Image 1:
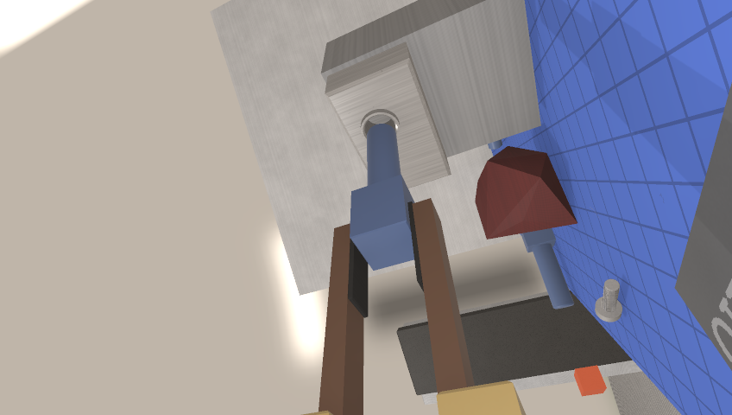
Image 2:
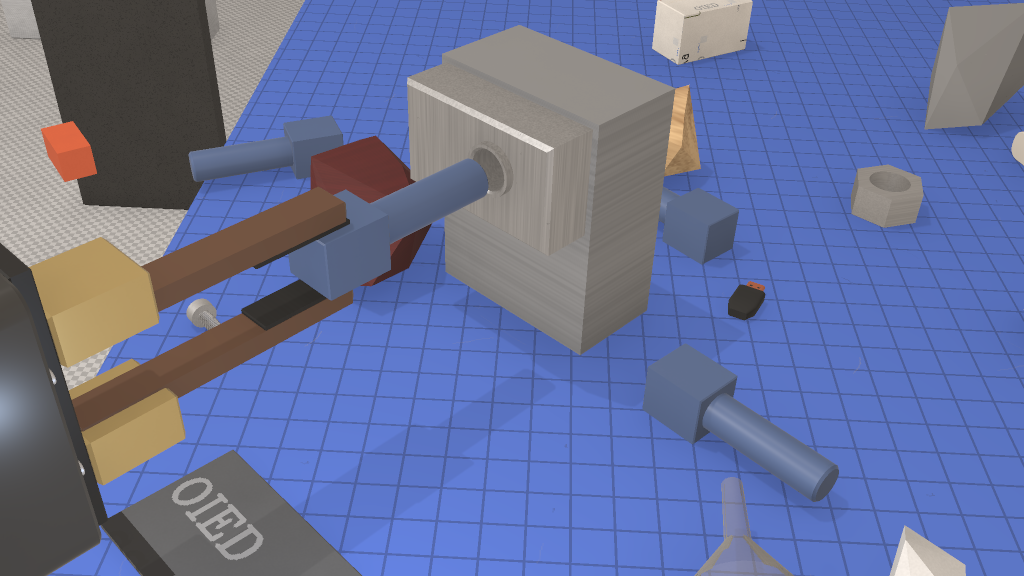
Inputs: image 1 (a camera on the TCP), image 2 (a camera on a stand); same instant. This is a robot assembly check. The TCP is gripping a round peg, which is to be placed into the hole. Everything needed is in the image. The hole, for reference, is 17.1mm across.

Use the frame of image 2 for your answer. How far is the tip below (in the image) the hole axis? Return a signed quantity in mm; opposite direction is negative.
0
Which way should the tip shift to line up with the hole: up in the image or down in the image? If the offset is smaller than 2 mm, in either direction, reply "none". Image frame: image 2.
none
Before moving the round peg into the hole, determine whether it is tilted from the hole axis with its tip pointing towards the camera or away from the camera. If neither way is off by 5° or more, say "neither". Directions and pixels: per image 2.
neither
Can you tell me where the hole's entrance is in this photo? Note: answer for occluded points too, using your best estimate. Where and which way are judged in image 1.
(380, 129)
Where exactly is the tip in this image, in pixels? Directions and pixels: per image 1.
(381, 135)
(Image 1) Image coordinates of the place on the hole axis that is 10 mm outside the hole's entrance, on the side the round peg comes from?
(380, 140)
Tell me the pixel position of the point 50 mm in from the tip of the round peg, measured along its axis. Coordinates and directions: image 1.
(385, 198)
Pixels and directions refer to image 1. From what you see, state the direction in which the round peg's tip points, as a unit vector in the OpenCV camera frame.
[-0.01, -0.69, 0.72]
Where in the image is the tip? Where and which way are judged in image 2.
(475, 177)
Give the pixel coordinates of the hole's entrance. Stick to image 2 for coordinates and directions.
(486, 171)
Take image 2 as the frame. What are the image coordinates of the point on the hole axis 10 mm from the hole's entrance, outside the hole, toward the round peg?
(467, 180)
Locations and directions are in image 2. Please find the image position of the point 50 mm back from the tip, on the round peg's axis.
(372, 227)
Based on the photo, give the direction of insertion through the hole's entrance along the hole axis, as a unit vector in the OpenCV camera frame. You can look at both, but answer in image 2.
[0.70, -0.41, 0.59]
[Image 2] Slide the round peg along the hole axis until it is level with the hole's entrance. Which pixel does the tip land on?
(486, 172)
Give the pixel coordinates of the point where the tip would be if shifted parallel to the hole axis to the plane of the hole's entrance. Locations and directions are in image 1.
(381, 129)
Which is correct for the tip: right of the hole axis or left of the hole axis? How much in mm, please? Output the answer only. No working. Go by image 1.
0 mm
